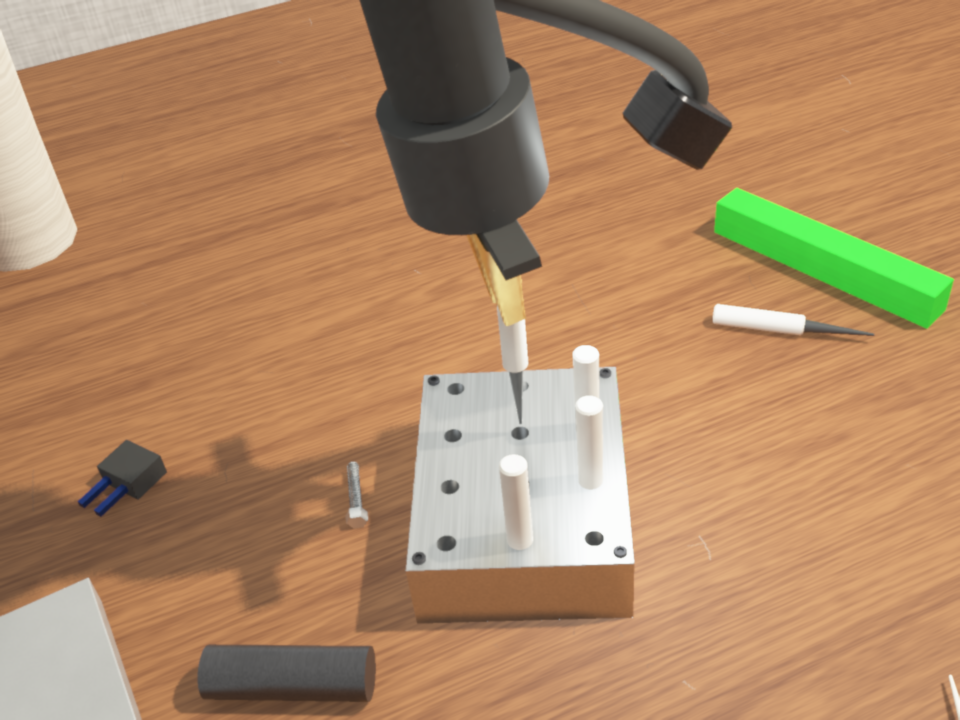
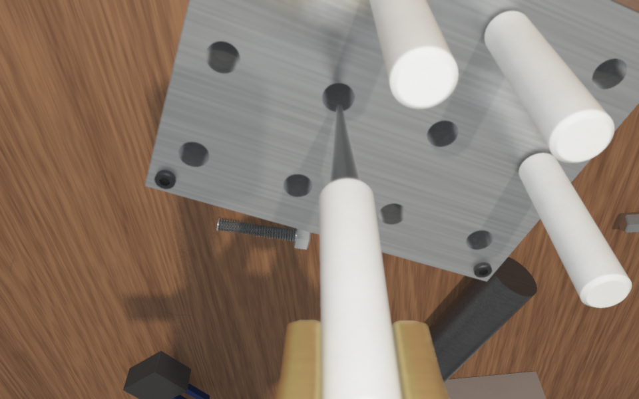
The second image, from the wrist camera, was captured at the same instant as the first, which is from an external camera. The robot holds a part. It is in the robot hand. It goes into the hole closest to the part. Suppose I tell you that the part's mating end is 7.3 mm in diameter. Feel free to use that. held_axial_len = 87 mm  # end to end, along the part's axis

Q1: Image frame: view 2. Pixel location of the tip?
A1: (339, 106)
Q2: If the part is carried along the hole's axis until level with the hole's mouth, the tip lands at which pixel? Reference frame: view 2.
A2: (338, 95)
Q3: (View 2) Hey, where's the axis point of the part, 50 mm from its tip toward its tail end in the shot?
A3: (349, 239)
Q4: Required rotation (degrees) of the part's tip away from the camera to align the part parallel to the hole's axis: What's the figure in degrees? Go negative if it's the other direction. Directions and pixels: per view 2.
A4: 0
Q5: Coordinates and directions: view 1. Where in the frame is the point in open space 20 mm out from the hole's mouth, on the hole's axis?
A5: (517, 403)
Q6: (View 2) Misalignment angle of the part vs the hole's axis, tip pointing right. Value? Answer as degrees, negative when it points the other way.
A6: 0
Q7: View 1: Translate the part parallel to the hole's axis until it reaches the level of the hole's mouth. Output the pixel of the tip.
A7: (521, 432)
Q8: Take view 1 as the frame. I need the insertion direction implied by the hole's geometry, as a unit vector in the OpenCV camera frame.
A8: [0.08, 0.73, 0.68]
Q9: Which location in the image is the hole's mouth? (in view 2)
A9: (338, 97)
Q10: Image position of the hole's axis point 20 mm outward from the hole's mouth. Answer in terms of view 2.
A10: (341, 137)
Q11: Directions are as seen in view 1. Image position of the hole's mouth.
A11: (519, 433)
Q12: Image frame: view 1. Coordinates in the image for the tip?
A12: (520, 423)
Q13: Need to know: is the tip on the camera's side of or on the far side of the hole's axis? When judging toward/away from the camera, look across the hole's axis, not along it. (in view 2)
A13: camera's side
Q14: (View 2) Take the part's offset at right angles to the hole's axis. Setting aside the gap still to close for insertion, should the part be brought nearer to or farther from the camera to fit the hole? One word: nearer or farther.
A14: farther
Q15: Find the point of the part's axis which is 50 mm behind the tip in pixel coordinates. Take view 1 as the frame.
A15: (513, 344)
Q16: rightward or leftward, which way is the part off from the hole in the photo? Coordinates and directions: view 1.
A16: rightward
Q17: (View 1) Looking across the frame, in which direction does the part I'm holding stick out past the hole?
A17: To the right.
